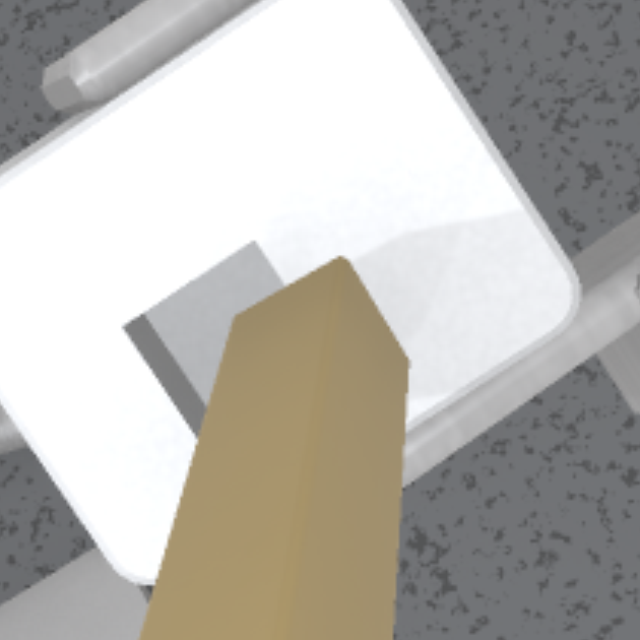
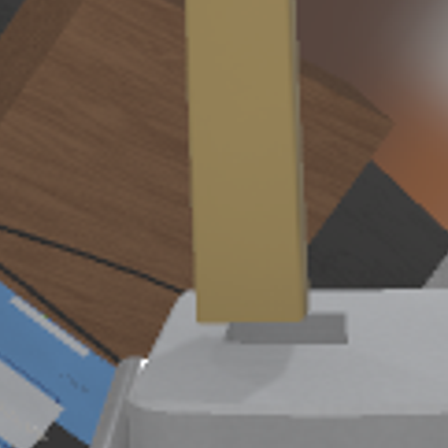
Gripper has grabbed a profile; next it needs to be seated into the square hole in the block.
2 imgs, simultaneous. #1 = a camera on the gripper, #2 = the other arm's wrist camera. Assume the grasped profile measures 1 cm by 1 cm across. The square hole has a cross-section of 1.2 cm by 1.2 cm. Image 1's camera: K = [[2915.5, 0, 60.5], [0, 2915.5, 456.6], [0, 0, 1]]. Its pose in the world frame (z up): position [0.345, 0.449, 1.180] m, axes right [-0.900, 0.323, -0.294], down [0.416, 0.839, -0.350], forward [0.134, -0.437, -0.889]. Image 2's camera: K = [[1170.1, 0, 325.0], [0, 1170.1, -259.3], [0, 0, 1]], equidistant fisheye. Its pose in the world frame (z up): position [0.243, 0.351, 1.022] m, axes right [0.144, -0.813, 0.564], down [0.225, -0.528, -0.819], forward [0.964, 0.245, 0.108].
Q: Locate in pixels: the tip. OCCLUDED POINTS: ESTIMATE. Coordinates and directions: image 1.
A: (320, 342)

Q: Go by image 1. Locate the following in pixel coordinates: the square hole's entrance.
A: (231, 348)

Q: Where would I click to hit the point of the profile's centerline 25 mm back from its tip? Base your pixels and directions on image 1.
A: (304, 438)

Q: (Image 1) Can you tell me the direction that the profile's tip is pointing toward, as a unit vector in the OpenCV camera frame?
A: [0.13, -0.29, 0.95]

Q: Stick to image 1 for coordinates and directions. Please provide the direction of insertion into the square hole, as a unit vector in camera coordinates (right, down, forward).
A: [0.05, -0.19, 0.98]

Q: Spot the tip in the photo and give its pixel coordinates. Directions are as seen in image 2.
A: (254, 315)

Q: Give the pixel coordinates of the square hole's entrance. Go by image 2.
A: (287, 327)

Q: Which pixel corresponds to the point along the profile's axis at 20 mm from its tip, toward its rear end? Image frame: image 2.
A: (246, 113)

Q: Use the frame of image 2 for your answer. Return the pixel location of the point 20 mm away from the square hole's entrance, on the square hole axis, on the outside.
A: (286, 137)

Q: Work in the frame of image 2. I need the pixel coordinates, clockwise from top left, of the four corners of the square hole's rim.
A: (232, 311), (345, 312), (347, 344), (222, 342)

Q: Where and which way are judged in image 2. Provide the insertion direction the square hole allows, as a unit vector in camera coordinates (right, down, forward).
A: [0.00, 0.98, -0.22]

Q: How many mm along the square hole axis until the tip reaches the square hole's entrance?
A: 3.0 mm

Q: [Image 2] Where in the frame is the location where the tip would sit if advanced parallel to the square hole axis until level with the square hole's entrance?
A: (255, 343)

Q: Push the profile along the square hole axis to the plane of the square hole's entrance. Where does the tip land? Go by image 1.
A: (319, 336)

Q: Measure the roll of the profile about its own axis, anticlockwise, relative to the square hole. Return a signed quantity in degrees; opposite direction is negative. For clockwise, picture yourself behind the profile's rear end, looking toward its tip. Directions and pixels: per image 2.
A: -2

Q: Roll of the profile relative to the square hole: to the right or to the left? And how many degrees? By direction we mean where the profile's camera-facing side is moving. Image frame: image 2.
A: Left, 2°

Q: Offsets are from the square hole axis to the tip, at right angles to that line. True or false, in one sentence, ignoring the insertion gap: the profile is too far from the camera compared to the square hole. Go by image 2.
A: False, it is not too far from the camera.

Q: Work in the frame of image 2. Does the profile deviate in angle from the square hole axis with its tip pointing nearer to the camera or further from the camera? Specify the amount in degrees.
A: Nearer, 7°

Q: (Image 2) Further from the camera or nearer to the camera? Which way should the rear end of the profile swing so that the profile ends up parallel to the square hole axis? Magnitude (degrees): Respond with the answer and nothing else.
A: Nearer, 7°

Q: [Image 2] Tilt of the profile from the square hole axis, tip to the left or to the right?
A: Right

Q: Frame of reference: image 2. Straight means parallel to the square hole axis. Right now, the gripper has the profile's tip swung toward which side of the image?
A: Right

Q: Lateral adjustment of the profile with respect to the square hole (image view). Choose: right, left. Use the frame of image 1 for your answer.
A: Left

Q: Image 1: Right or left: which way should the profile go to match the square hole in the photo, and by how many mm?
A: Left, 6.6 mm

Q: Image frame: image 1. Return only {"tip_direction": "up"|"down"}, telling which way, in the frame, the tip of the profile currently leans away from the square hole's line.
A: {"tip_direction": "up"}
